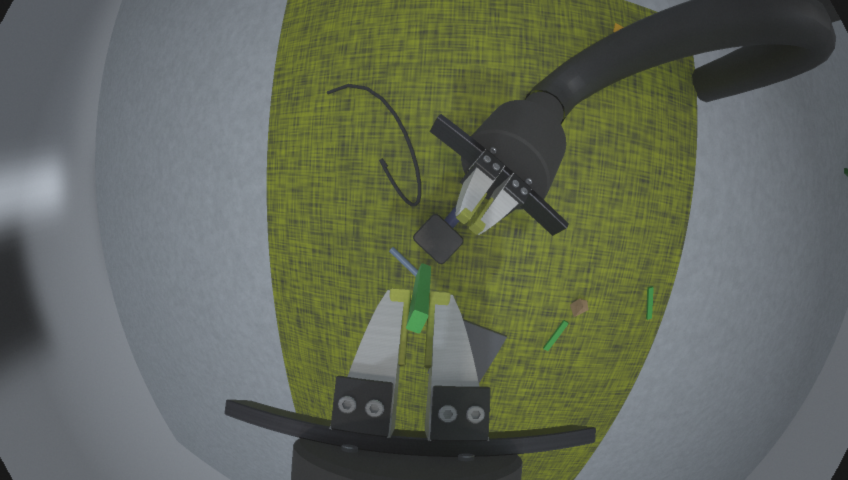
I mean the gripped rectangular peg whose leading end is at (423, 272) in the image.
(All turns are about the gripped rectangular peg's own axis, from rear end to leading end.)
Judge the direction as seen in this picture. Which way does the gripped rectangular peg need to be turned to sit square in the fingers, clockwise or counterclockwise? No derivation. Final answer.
counterclockwise
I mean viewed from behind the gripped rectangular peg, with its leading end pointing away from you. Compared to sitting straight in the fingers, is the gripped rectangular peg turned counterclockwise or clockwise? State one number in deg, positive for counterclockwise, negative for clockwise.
-18
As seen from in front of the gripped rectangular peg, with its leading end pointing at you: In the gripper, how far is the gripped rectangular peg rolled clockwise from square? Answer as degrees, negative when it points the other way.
-18
